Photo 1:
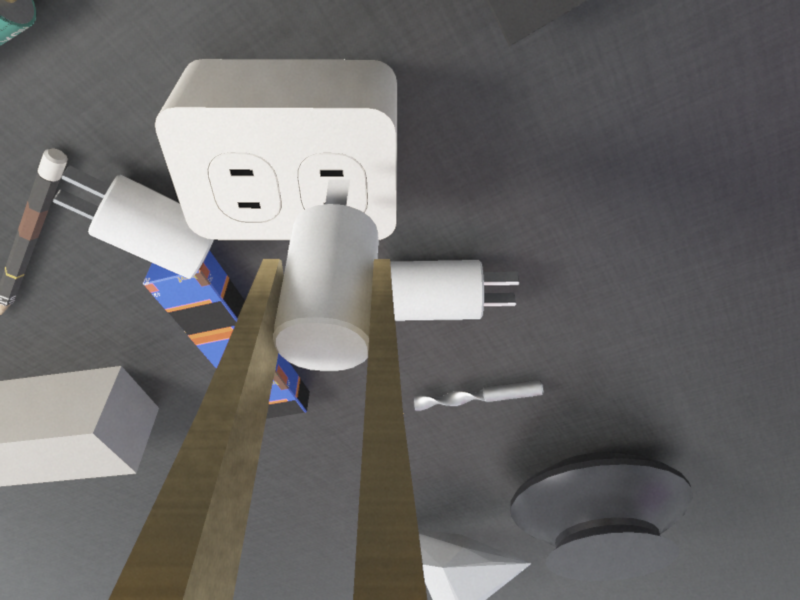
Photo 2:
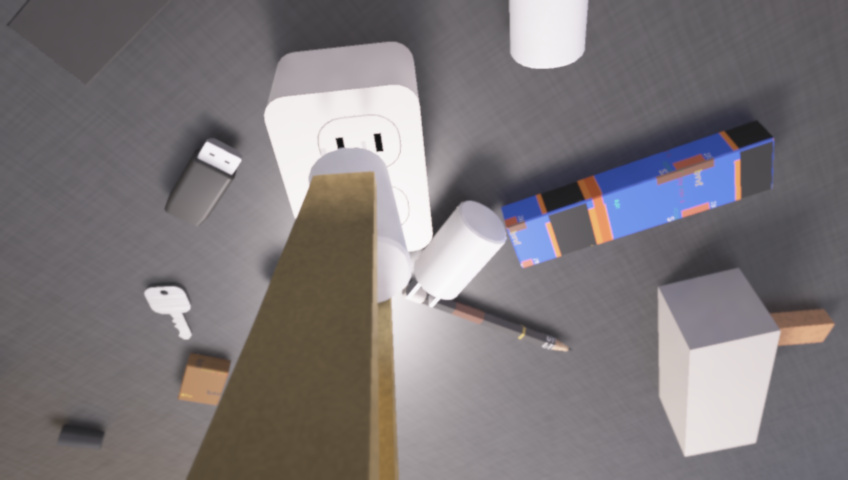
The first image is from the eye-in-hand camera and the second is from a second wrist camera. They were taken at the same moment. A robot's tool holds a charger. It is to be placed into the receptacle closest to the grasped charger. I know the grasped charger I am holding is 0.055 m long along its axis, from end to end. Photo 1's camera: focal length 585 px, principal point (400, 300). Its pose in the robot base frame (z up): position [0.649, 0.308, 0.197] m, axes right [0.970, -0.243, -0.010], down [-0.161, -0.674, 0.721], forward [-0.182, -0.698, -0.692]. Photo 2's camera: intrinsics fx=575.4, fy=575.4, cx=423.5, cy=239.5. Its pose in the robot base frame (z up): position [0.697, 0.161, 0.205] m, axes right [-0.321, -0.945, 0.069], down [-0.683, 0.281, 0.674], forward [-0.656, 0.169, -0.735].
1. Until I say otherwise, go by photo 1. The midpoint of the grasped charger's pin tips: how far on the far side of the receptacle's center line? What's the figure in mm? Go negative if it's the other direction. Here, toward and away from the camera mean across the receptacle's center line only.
-4.7

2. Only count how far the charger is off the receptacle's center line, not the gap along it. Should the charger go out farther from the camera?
Yes
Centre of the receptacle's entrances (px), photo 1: (333, 190)
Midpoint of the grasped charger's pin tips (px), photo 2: (344, 152)
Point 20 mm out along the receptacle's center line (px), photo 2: (358, 180)

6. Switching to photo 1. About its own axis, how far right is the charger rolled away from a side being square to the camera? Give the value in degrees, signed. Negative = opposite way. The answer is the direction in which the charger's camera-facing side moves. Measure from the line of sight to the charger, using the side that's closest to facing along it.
-10.0
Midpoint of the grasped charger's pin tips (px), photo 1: (341, 196)
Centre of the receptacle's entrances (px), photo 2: (359, 144)
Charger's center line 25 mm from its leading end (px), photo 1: (333, 257)
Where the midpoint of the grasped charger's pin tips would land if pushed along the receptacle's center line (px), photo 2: (345, 136)
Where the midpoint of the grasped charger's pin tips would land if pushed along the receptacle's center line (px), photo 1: (343, 179)

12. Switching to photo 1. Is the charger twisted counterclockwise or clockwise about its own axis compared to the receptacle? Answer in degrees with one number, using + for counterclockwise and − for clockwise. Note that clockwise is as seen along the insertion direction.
0.0
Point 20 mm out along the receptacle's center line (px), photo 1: (327, 229)

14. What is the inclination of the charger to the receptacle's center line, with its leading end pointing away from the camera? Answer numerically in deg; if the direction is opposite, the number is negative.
-6.9

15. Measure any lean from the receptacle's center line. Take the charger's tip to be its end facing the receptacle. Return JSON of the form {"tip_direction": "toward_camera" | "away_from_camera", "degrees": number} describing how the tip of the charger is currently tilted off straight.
{"tip_direction": "toward_camera", "degrees": 6.9}

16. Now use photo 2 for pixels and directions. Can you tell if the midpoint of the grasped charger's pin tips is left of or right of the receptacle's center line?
Left

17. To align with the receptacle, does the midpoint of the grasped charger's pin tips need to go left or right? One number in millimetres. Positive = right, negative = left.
4.8
